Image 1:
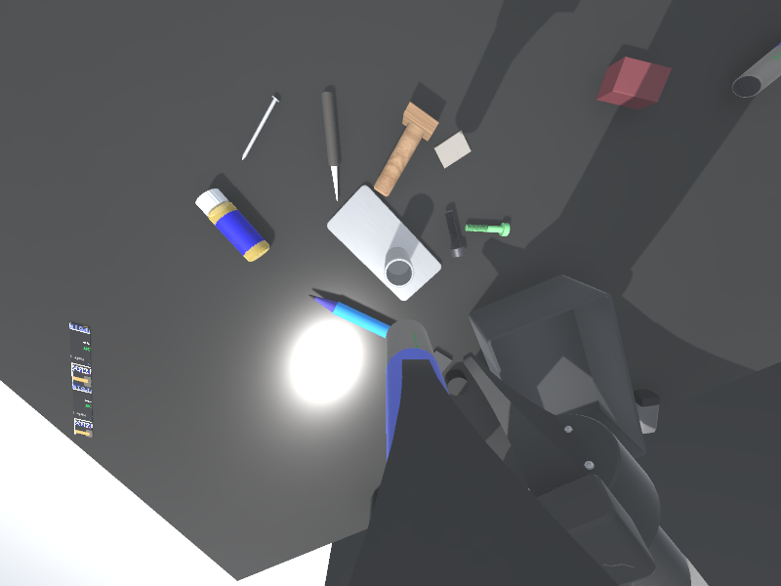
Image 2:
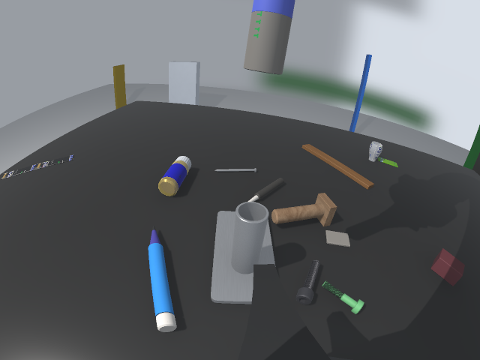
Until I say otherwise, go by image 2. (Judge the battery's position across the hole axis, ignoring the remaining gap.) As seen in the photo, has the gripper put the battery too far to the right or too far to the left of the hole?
It has put it too far to the left.

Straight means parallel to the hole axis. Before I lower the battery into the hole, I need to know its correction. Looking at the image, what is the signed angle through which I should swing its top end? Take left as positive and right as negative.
3°

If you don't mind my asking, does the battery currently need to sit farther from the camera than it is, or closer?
farther

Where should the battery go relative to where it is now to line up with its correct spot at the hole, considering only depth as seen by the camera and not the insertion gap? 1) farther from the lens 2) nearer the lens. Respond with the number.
1
